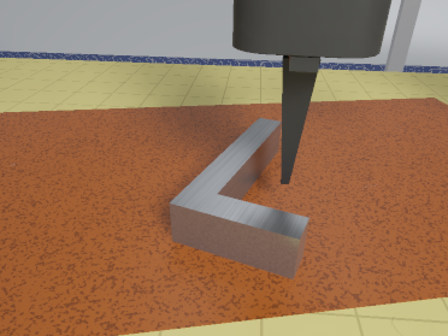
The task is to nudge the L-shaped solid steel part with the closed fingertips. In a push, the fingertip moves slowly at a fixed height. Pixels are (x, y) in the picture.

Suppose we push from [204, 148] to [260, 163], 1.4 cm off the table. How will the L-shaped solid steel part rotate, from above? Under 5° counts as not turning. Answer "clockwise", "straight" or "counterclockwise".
clockwise
